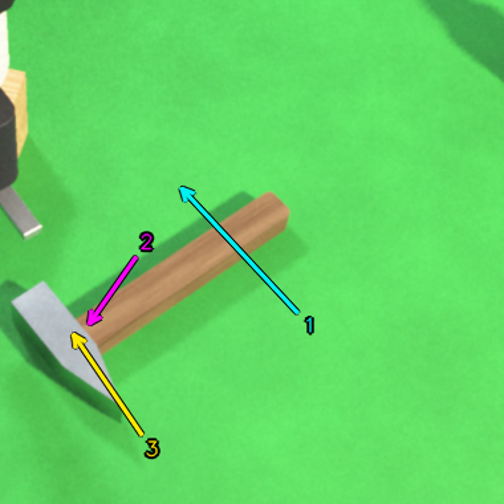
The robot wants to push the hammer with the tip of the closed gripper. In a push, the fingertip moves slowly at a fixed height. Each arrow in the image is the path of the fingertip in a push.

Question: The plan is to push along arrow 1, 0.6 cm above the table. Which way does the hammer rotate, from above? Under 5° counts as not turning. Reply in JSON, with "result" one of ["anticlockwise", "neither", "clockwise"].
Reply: {"result": "anticlockwise"}
